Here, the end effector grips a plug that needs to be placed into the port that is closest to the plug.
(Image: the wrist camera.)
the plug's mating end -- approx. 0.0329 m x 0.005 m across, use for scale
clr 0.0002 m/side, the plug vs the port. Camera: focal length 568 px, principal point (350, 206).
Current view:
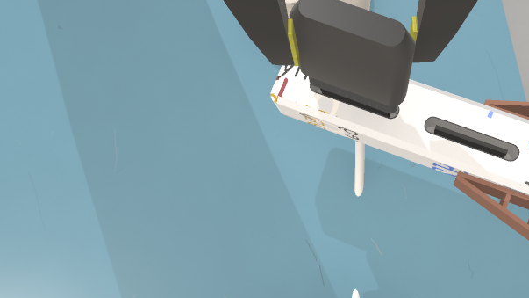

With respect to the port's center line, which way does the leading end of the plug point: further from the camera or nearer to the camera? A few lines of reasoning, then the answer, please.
Leading end at (353, 93)
30 mm back along its center line: (352, 49)
If it were straight, that would be at (344, 59)
The difference has a component of 7.5 px further from the camera
At about 3.15 px/mm, that's 7.5 / 3.15 = 2.4 mm
Its rear end leans asin(2.4 / 30) = 5° that way, so its leading end points nearer to the camera
Answer: Nearer

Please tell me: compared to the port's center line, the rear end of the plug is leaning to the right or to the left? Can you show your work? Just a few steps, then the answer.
Leading end at (353, 93)
30 mm back along its center line: (352, 49)
If it were straight, that would be at (344, 59)
The difference has a component of 9.9 px to the right
At about 3.34 px/mm, that's 9.9 / 3.34 = 3.0 mm
Its rear end leans asin(3.0 / 30) = 6° that way, so its leading end points to the left
Answer: Right

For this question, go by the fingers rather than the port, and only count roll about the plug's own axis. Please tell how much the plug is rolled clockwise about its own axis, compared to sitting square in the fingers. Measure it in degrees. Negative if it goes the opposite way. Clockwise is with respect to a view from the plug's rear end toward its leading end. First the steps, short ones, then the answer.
Across its leading end, its midline runs from (310, 78) to (396, 109)
Square in the fingers, that would run from (307, 94) to (399, 92)
So it's rolled about 23° clockwise
Answer: 23

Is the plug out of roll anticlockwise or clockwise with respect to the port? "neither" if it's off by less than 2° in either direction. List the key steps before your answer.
Across its leading end, its midline runs from (310, 78) to (396, 109)
Matched to the port, that would run from (310, 78) to (396, 109)
So it's rolled about 0°
Answer: neither

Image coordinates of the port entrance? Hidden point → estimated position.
(354, 97)

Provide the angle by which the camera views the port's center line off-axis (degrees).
20°

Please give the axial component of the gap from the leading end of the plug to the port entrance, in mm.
4.0 mm

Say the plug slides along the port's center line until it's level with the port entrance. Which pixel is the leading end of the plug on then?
(354, 97)
